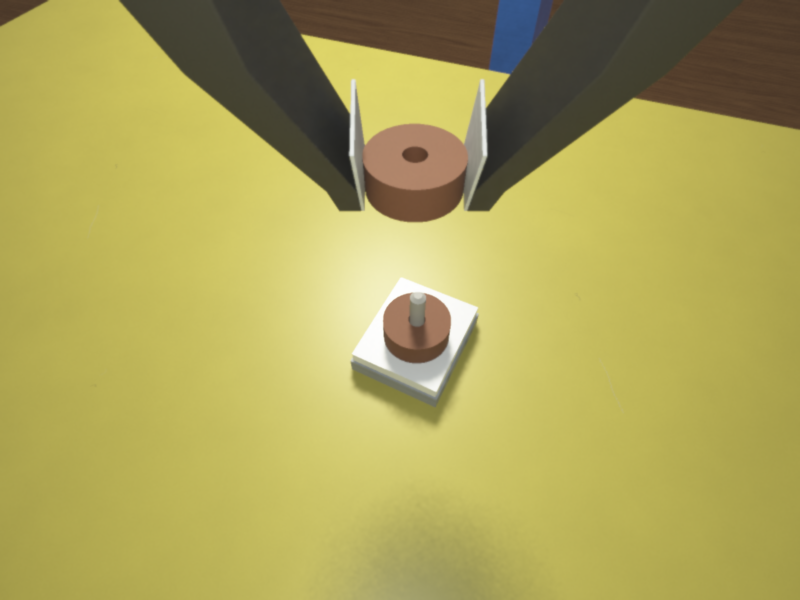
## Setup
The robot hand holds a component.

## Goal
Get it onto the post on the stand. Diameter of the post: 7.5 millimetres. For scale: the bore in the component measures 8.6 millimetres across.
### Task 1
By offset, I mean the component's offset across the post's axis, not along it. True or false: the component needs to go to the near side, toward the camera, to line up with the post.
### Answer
False
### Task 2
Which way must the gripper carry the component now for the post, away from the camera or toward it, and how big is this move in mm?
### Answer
Away from the camera, 2.3 mm.
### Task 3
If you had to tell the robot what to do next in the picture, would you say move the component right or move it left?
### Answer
I'd say move it right.
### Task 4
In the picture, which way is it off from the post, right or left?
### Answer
left
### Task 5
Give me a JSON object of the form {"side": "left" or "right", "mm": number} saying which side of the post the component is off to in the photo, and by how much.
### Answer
{"side": "left", "mm": 3.2}
